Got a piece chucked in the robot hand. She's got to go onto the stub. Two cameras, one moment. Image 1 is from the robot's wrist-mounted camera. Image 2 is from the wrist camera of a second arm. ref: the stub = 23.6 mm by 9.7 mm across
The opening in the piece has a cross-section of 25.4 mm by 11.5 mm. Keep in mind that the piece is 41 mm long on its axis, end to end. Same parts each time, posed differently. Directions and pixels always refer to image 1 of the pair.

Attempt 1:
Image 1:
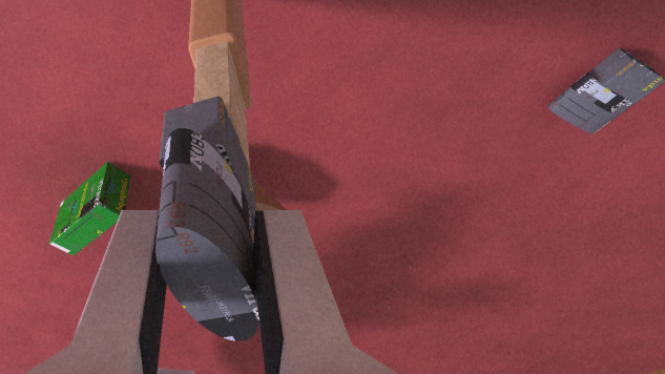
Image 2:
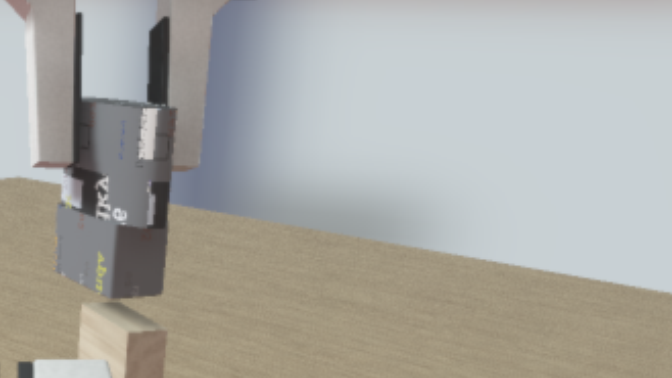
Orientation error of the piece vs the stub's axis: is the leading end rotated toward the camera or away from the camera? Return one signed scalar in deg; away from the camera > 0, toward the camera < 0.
0

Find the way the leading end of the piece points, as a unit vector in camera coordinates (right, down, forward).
[0.00, -0.72, 0.69]

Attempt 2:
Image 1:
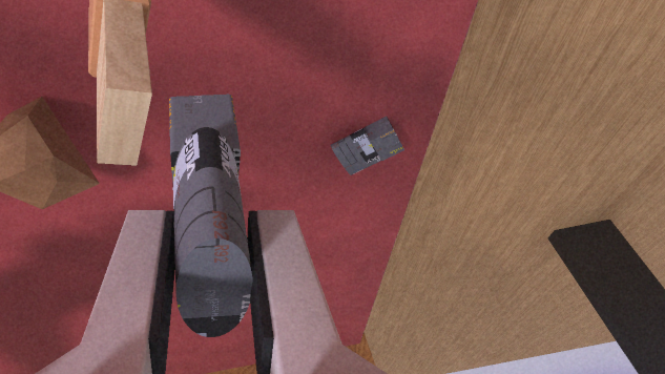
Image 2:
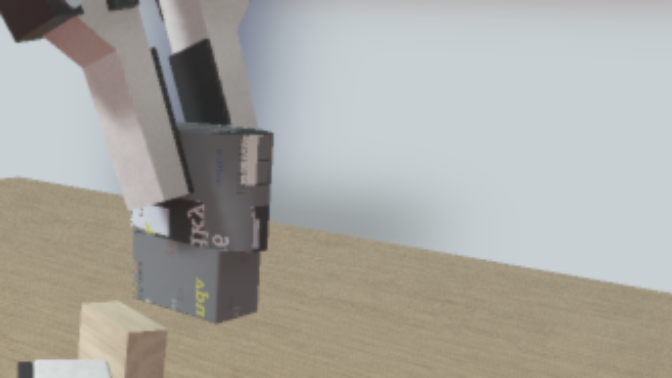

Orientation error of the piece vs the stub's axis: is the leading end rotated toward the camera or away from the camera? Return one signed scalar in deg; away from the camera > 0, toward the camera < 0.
+1

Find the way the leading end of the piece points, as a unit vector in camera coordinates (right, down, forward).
[-0.07, -0.79, 0.61]

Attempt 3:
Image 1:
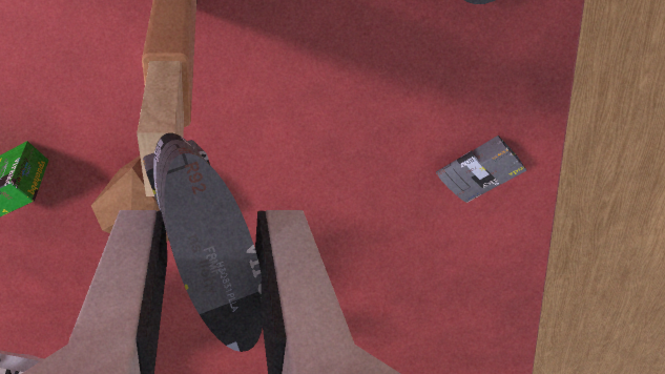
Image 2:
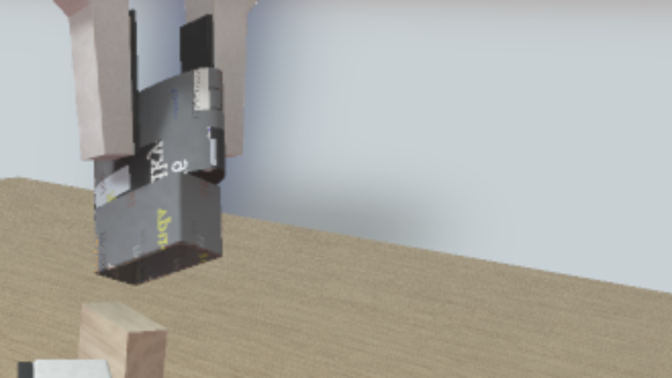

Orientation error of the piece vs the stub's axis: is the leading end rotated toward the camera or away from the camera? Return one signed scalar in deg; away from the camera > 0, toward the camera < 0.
+32

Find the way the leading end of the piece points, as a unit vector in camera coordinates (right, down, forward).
[-0.19, -0.26, 0.95]

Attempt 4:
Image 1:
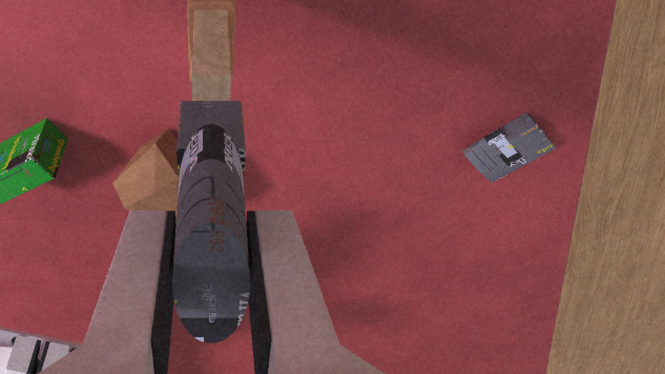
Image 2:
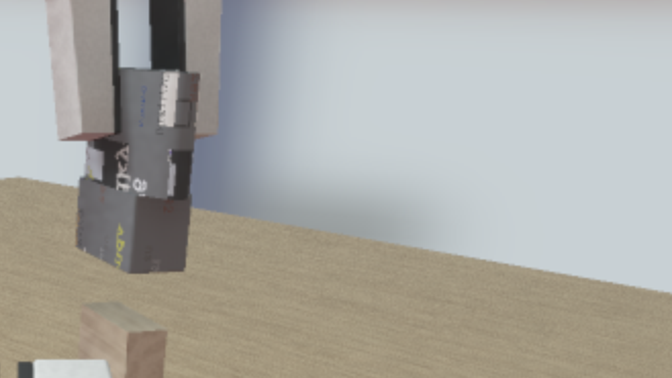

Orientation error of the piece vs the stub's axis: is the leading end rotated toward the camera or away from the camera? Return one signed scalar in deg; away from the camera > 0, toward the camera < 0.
0

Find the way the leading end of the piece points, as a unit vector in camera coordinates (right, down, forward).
[0.00, -0.72, 0.69]

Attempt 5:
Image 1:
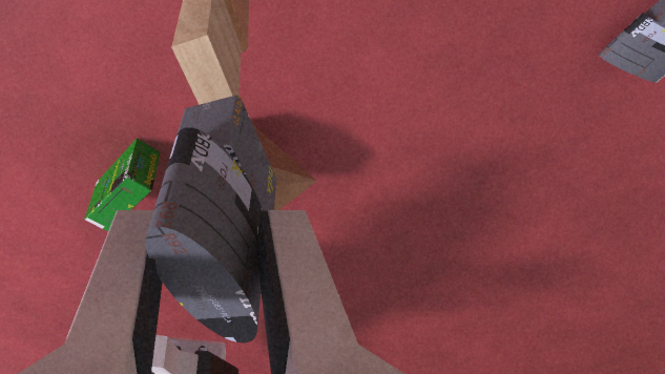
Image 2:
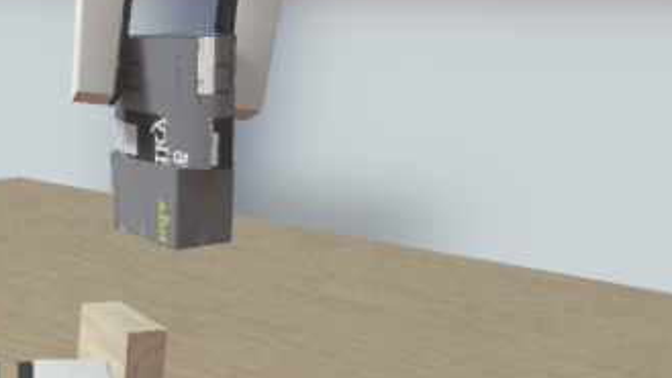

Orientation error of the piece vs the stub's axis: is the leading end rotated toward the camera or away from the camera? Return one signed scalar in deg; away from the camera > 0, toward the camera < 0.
-2

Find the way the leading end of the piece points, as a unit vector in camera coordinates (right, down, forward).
[0.15, -0.74, 0.66]

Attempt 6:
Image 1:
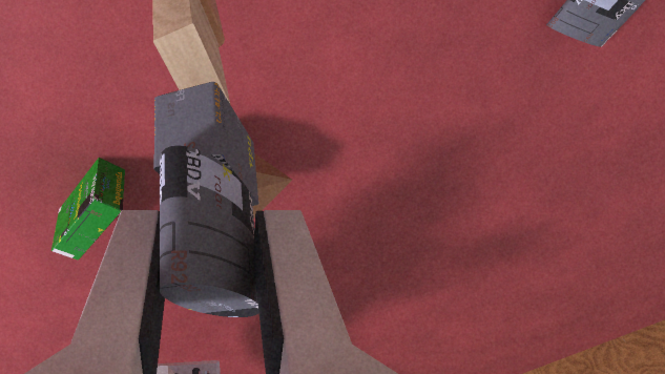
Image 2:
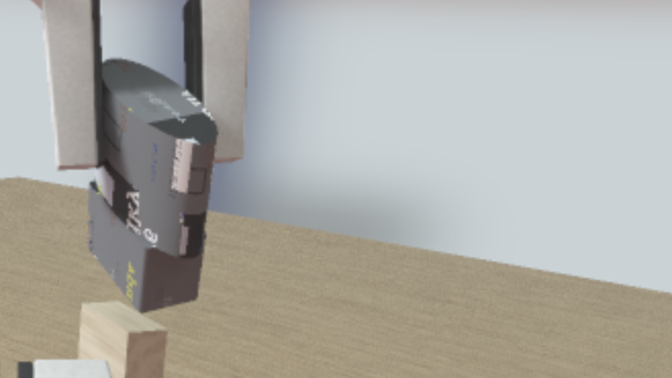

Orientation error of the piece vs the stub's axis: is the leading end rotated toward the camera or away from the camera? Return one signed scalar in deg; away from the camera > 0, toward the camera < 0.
-22

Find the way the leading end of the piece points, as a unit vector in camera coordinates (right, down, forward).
[-0.04, -0.92, 0.40]
